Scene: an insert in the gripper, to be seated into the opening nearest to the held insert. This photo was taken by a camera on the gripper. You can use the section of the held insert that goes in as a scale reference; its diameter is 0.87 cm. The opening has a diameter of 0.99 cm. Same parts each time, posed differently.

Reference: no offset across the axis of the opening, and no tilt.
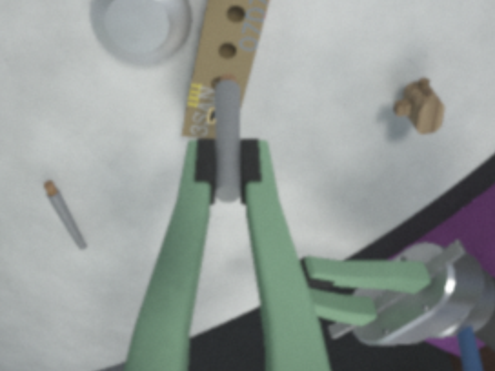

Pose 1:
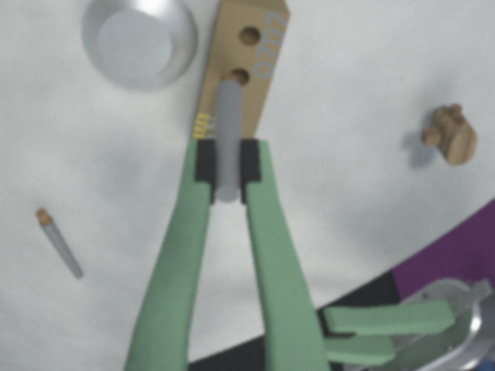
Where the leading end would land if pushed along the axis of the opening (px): (229,79)

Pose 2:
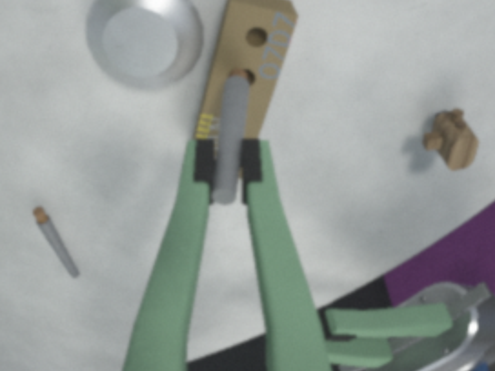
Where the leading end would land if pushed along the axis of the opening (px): (238,75)

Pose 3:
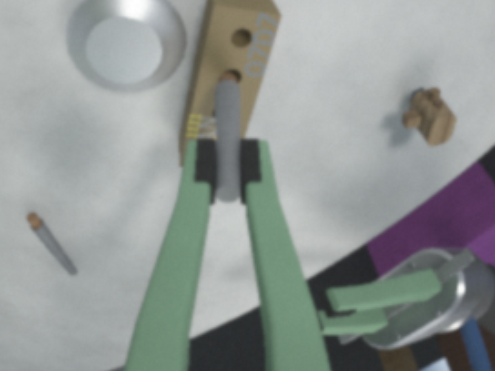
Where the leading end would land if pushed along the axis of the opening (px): (226,77)

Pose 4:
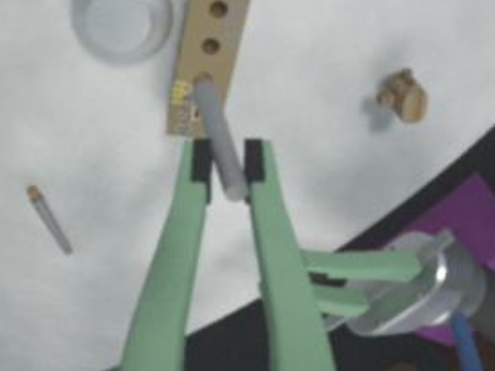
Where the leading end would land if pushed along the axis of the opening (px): (200,51)

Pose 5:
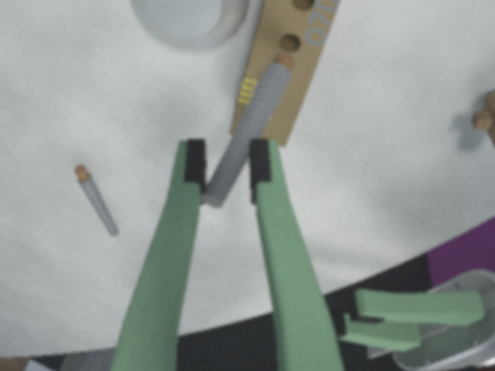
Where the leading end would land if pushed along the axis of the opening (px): (285,52)

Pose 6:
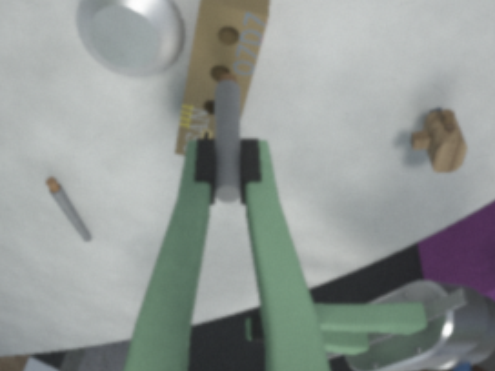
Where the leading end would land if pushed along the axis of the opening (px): (229,74)
